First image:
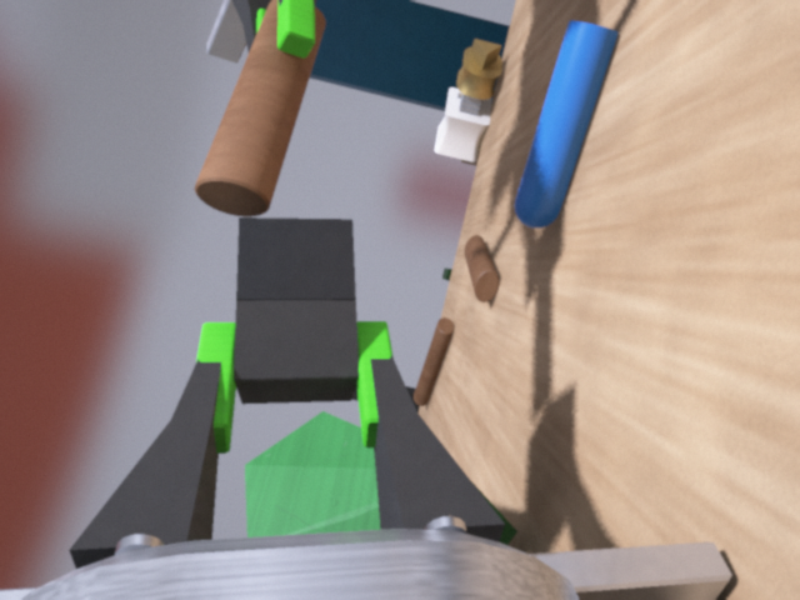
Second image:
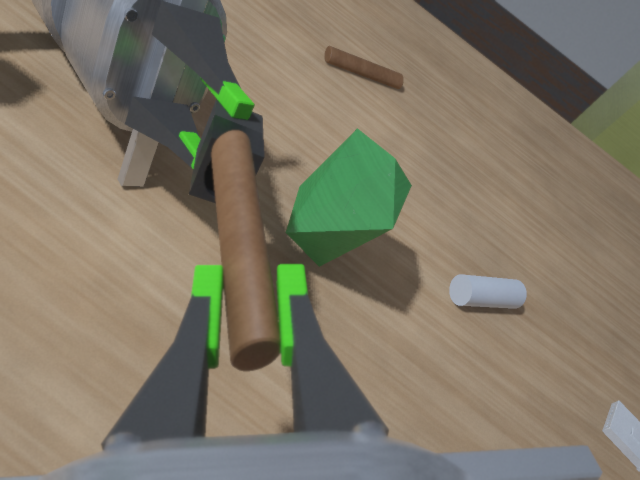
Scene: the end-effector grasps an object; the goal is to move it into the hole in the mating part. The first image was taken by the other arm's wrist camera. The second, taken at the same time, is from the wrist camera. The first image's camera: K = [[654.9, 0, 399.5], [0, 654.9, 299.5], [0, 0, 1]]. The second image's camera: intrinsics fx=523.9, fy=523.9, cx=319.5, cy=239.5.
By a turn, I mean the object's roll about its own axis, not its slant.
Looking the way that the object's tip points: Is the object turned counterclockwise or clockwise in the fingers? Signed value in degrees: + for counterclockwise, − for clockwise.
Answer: -19

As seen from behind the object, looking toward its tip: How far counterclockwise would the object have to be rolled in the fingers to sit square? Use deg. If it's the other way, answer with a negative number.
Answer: 19
